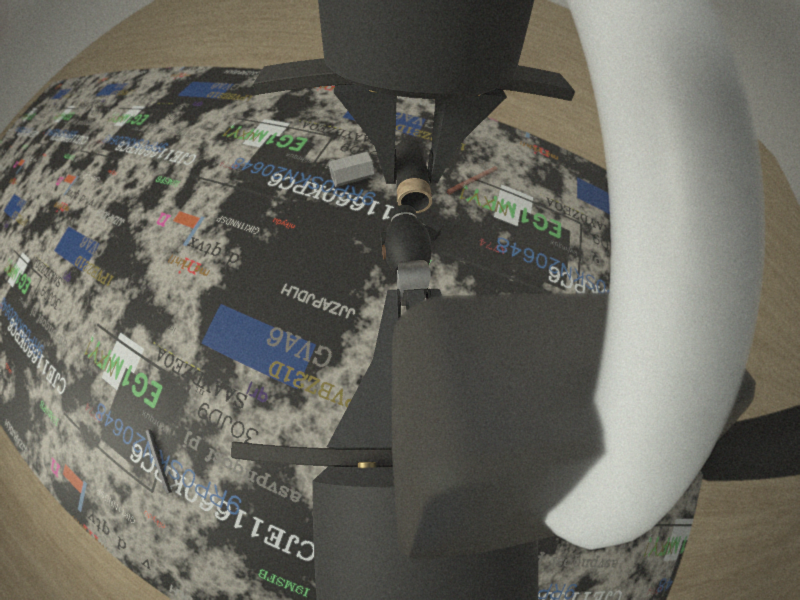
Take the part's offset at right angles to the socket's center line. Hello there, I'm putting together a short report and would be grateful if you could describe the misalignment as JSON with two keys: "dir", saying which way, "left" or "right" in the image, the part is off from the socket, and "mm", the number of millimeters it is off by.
{"dir": "left", "mm": 6.0}

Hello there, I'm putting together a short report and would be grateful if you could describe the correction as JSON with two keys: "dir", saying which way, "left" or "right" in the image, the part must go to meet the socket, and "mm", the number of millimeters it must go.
{"dir": "right", "mm": 6.0}

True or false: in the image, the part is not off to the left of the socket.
False

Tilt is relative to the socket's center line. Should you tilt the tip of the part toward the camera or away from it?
away

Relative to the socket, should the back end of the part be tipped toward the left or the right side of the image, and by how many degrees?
Toward the left side, 3 degrees
